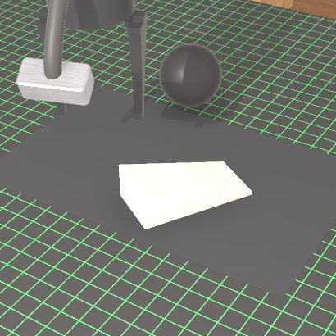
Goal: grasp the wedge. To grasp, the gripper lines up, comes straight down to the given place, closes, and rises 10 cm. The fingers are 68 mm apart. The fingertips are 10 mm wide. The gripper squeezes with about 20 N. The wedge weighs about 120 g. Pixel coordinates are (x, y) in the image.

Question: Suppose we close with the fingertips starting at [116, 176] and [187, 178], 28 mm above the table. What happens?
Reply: It slips out of the fingers as they lift.
